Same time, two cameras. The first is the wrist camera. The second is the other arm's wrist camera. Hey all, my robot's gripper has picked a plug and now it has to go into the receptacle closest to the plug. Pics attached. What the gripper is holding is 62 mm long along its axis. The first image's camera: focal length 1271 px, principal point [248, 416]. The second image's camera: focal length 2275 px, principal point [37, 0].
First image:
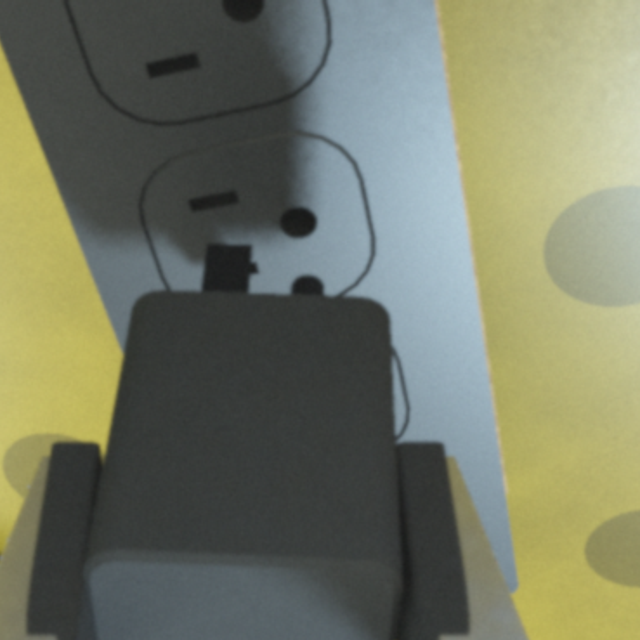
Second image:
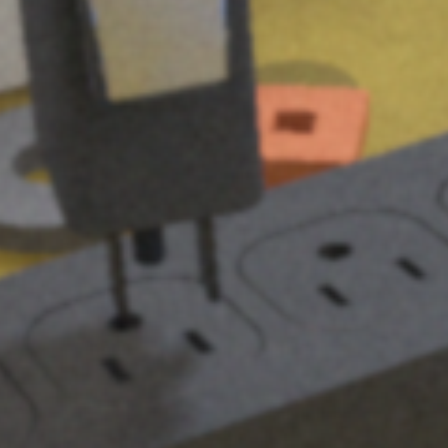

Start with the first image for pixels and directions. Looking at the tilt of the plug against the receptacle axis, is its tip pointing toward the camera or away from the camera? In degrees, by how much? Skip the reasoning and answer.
Toward, 1°
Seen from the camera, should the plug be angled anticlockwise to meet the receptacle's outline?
Yes
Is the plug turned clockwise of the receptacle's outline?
Yes.
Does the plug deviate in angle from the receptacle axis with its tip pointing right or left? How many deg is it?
Right, 3°
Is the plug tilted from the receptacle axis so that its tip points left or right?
Right
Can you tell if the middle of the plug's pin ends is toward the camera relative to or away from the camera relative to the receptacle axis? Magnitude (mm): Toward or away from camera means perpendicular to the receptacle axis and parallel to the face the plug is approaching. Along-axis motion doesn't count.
Away, 4 mm
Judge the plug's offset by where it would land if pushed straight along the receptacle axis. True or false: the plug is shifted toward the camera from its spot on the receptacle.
False
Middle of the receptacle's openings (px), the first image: [258, 230]
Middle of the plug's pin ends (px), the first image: [266, 284]
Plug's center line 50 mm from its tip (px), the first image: [247, 557]
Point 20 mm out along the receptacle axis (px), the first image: [259, 316]
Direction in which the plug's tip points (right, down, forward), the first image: [0.05, -0.70, 0.72]
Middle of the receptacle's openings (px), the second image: [142, 339]
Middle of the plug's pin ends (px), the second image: [158, 281]
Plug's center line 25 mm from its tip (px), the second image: [142, 124]
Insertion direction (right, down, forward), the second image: [0.14, 0.92, 0.37]
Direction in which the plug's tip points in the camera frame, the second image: [0.11, 0.90, 0.42]
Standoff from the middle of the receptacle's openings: 8 mm
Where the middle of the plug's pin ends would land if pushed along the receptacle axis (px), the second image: [165, 331]
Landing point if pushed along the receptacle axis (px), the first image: [265, 251]
